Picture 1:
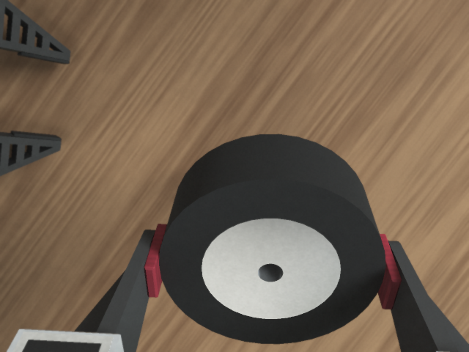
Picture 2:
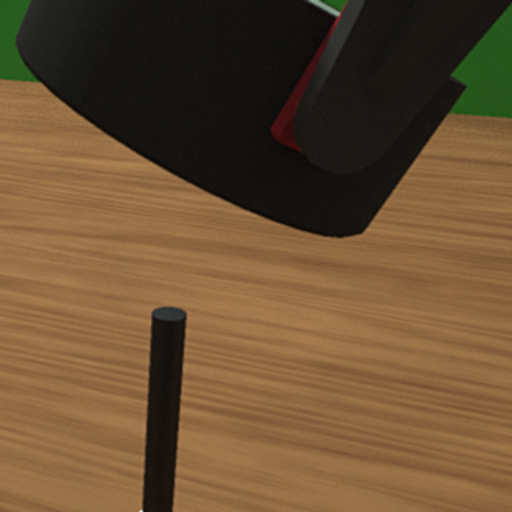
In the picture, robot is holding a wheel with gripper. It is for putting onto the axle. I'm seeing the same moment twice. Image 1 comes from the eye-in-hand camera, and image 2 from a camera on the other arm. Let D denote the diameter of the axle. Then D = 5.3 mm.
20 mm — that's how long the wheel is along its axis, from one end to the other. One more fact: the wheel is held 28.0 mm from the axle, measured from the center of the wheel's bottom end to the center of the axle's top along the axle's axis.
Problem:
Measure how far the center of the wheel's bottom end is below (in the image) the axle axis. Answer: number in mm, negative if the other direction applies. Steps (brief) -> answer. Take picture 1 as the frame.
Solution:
Leading end at (269, 218), axle at (273, 198)
Gap along the axis ≈ 28.0 mm
Pushed straight on, it lands at (254, 198)
Its miss has a component of 1.1 px up in the image
Scale that way ≈ 3.02 px/mm
Offset = 1.1 / 3.02 = 0.4 mm
Answer: -0.4

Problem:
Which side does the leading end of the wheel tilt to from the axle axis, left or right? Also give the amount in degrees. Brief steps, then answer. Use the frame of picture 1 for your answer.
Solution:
Leading end at (269, 218)
10 mm back along its center line: (269, 243)
If it were straight, that would be at (276, 228)
The difference has a component of 5.6 px left
At about 4.09 px/mm, that's 5.6 / 4.09 = 1.4 mm
Its back end leans asin(1.4 / 10) = 8° that way, so its leading end points right
Answer: 8 degrees right

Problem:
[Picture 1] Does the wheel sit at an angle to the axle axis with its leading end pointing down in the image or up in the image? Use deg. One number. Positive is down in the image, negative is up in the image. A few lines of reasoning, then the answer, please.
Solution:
Leading end at (269, 218)
10 mm back along its center line: (269, 243)
If it were straight, that would be at (276, 228)
The difference has a component of 16.7 px down in the image
At about 4.02 px/mm, that's 16.7 / 4.02 = 4.2 mm
Its back end leans asin(4.2 / 10) = 25° that way, so its leading end points up in the image
Answer: -25
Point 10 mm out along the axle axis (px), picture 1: (279, 205)
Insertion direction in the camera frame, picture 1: [-0.10, -0.15, 0.98]
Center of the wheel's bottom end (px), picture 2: (191, 132)
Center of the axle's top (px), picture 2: (169, 313)
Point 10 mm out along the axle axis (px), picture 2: (173, 250)
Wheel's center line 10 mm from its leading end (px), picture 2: (232, 58)
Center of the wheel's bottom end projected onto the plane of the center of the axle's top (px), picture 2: (178, 330)
